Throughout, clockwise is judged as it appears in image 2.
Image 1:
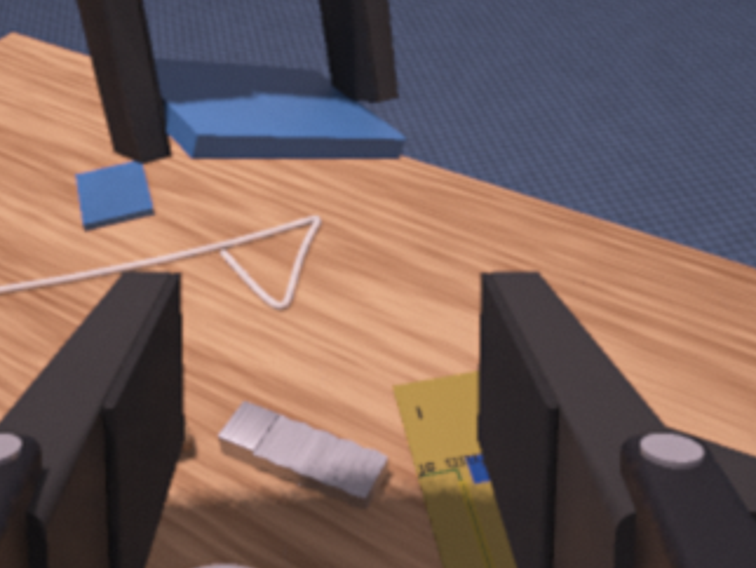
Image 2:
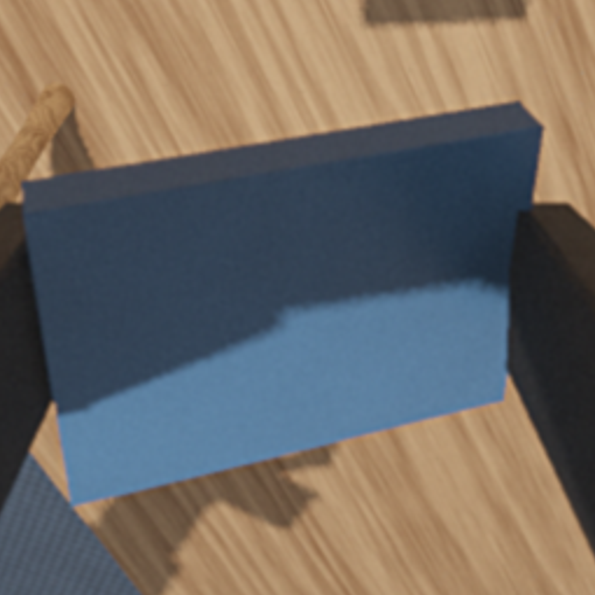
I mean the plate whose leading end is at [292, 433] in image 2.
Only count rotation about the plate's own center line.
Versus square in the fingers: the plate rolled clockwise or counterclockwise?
counterclockwise
